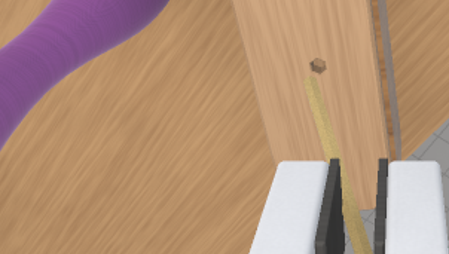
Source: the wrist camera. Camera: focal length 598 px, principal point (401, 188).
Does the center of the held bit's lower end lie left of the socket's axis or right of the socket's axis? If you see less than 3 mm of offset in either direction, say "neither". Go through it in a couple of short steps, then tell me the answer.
Leading end at (310, 81), socket at (318, 66)
Gap along the axis ≈ 9.5 mm
Pushed straight in, it lands at (314, 67)
Its miss has a component of 4.1 px left
Scale that way ≈ 3.58 px/mm
Offset = 4.1 / 3.58 = 1.1 mm
So: neither
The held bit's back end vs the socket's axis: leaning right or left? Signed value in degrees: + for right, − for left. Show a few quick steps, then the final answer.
Leading end at (310, 81)
50 mm back along its center line: (353, 220)
If it were straight, that would be at (280, 186)
The difference has a component of 81.0 px right
At about 4.77 px/mm, that's 81.0 / 4.77 = 17.0 mm
Its back end leans asin(17.0 / 50) = 20° that way, so its leading end points left
So: 20
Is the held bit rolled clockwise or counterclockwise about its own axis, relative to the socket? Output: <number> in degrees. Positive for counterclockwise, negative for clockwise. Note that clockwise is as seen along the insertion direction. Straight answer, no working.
1
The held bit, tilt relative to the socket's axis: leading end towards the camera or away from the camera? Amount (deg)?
7 degrees towards
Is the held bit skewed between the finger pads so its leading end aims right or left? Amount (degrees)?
17 degrees left
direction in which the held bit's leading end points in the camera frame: [-0.28, -0.72, 0.63]
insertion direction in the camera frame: [0.00, -0.57, 0.82]
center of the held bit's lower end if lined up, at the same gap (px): (314, 81)
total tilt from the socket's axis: 21 degrees
